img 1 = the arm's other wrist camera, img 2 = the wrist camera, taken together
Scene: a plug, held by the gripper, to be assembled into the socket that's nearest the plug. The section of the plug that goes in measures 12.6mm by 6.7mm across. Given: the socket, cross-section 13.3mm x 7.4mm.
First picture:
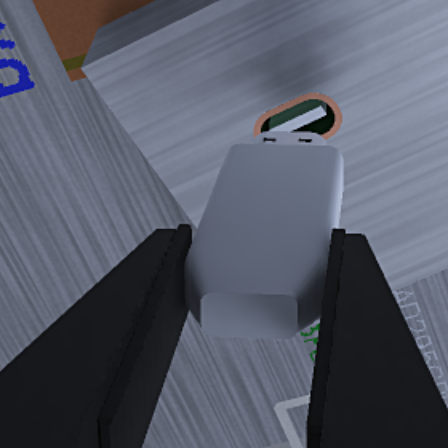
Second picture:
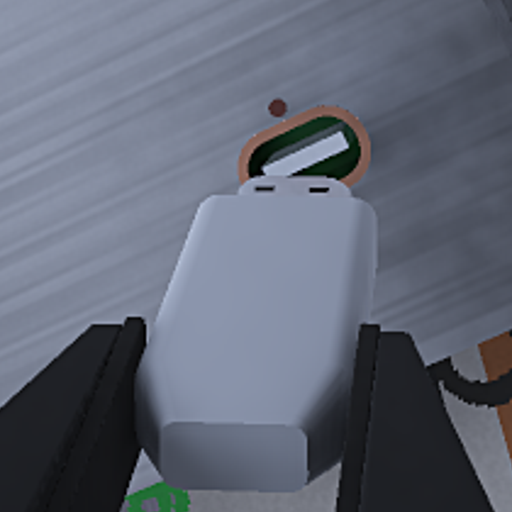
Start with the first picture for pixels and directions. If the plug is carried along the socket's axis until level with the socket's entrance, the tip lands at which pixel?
[291, 115]
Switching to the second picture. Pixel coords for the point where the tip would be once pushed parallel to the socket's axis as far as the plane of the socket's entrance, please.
[312, 177]
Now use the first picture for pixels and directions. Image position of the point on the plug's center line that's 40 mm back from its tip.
[252, 302]
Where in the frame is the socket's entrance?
[297, 125]
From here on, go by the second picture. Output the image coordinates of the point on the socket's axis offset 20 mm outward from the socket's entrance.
[265, 216]
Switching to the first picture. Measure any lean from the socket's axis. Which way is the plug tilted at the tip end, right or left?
Right
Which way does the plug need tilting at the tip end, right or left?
Left
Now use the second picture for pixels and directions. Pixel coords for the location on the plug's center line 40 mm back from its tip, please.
[238, 436]
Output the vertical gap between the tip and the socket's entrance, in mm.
10.0 mm
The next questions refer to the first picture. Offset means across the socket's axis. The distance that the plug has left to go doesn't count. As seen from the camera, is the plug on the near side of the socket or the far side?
near
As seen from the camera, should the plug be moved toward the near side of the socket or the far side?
far
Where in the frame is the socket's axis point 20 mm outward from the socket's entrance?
[295, 200]
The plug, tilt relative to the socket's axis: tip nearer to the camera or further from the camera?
Further
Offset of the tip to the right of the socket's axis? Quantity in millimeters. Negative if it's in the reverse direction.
-1.1
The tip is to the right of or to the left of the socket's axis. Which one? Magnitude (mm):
Left, 1.1 mm
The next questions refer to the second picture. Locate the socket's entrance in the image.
[304, 159]
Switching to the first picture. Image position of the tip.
[289, 150]
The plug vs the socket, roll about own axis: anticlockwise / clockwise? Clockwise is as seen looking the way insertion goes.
Clockwise
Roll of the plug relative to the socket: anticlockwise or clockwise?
Clockwise
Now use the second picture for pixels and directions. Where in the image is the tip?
[295, 204]
